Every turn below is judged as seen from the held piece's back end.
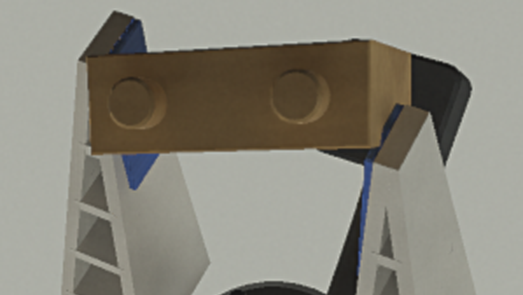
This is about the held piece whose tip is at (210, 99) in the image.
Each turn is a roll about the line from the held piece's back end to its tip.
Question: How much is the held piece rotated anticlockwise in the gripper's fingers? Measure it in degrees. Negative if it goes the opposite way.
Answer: -19.6
